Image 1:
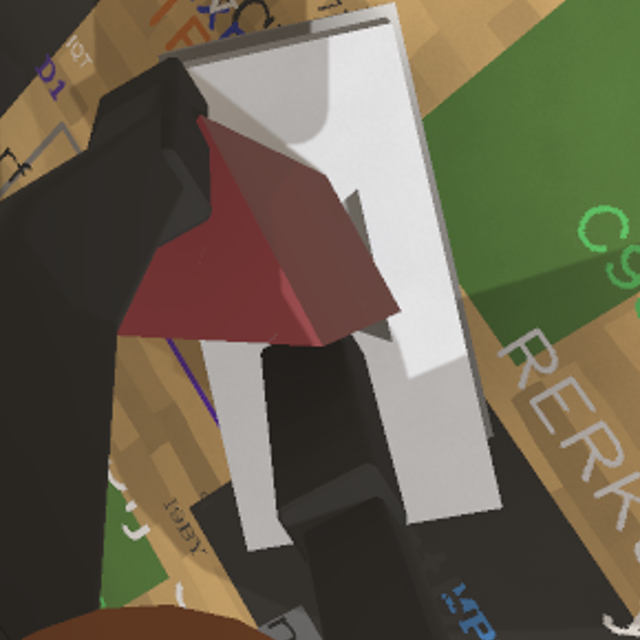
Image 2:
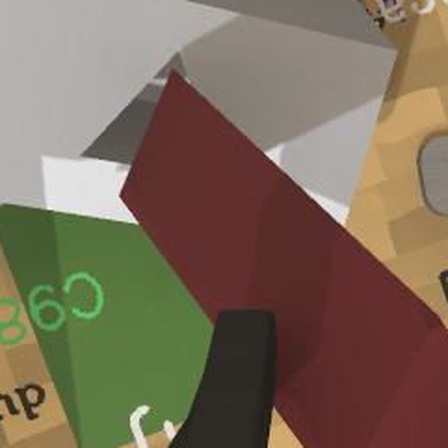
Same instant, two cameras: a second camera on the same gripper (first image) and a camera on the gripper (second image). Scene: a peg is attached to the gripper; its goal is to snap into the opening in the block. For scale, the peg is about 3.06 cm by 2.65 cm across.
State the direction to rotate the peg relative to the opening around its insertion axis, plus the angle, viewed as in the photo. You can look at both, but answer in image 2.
clockwise, 17.4°

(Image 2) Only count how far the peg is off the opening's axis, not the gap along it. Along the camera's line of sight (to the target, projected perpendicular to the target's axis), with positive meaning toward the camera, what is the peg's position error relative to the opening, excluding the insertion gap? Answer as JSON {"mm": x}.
{"mm": -1.4}

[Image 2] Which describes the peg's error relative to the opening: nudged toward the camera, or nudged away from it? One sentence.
It's nudged away from the camera.

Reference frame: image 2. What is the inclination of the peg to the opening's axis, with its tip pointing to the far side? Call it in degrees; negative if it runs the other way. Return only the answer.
-1.3
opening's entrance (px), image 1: (330, 274)
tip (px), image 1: (325, 263)
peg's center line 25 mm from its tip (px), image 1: (306, 263)
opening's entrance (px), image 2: (161, 131)
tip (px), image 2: (181, 145)
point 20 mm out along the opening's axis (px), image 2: (168, 167)
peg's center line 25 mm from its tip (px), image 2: (221, 189)
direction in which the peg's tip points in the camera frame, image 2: [-0.48, -0.48, 0.74]
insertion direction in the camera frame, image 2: [-0.25, -0.53, 0.81]
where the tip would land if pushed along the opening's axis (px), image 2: (178, 133)
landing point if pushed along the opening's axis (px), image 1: (325, 256)
